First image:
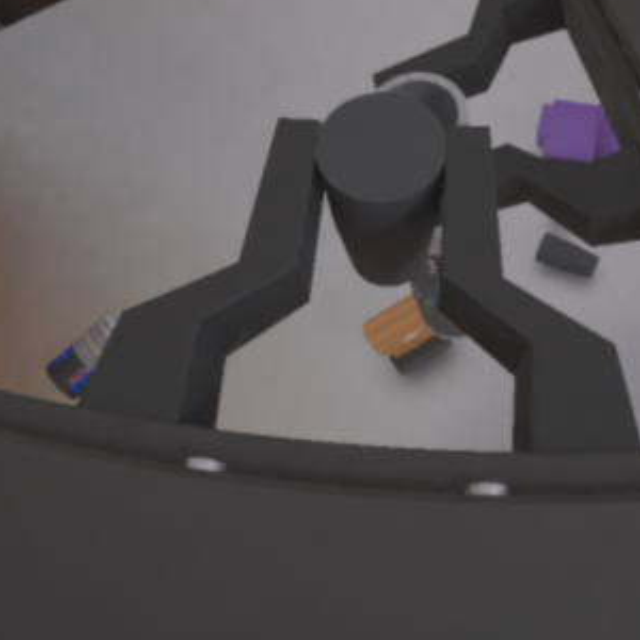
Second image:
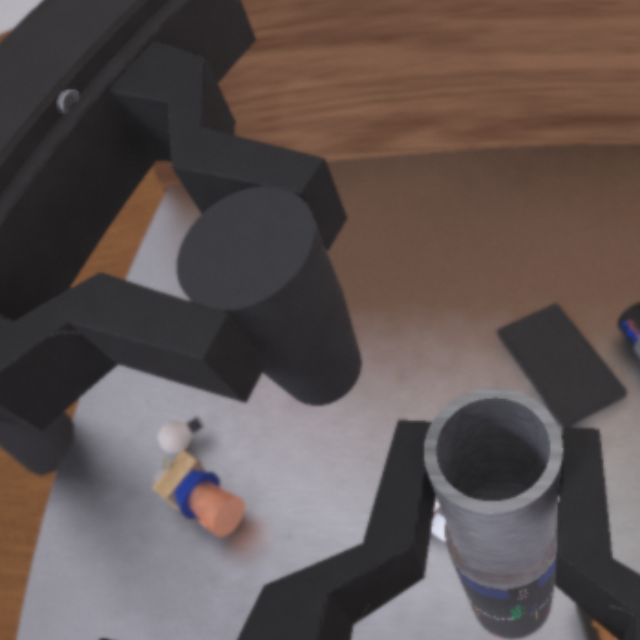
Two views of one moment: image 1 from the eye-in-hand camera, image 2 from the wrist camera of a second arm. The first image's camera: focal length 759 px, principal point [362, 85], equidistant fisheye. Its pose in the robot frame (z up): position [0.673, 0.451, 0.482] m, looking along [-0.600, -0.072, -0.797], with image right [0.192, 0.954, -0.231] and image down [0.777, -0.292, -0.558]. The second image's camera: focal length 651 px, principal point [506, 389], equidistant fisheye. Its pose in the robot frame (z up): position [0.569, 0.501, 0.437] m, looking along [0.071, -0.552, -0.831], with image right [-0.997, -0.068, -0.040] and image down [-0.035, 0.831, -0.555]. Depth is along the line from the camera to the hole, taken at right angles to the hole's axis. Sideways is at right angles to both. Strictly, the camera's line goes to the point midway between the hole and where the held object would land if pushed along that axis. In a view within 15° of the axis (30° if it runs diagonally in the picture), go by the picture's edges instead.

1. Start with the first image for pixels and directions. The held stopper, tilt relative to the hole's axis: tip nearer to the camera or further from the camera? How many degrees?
0 degrees

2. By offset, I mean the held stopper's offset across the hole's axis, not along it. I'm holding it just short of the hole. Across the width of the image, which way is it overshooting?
To the left.

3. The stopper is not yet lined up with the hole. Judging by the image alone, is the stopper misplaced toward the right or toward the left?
Toward the left

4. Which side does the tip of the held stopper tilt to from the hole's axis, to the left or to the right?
Left

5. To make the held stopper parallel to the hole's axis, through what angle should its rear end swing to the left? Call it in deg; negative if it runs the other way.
7

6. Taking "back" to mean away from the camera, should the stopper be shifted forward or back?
back

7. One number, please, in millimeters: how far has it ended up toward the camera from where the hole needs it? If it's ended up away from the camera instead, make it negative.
+32 mm

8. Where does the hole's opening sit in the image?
[415, 115]

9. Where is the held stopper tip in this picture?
[388, 251]

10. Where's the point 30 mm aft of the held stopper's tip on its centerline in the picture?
[383, 174]

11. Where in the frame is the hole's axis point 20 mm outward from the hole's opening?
[403, 61]

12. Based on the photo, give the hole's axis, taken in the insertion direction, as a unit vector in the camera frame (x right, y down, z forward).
[0.18, 0.58, 0.79]

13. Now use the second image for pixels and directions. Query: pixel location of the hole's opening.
[493, 447]

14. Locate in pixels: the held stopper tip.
[321, 367]

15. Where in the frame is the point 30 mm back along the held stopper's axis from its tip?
[264, 279]

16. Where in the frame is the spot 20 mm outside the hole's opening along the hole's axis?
[485, 388]

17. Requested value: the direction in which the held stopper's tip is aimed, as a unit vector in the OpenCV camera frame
[0.04, 0.40, 0.92]

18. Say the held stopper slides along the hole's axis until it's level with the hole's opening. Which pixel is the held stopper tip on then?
[327, 377]

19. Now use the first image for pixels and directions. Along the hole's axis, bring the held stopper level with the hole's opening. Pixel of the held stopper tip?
[391, 259]

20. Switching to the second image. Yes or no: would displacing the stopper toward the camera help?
Yes

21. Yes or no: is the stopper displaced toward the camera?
No
